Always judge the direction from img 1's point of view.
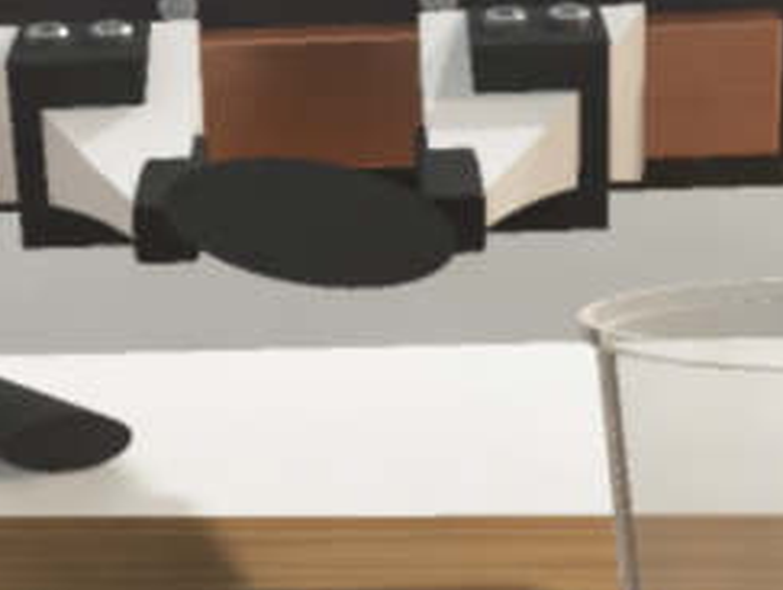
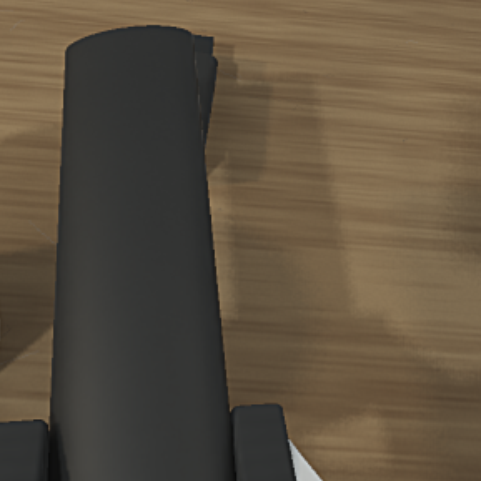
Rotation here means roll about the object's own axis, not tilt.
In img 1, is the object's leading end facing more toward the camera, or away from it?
toward
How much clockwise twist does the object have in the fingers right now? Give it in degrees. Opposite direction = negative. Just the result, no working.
+11
